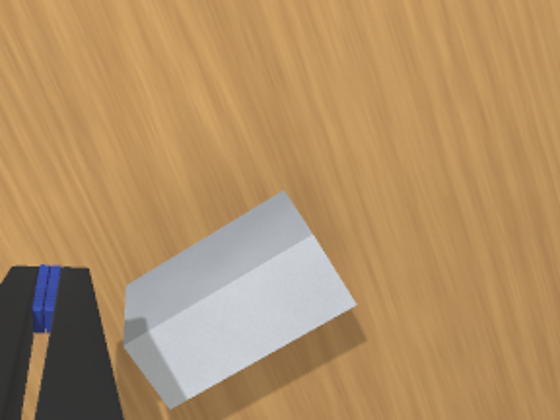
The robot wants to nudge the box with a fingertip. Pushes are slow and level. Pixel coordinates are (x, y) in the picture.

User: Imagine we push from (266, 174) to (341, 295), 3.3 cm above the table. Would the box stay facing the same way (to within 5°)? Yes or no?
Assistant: No

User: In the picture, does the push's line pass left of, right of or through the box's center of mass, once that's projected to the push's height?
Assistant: Right of it

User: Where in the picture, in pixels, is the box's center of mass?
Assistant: (229, 294)

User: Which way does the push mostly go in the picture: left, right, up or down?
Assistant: down
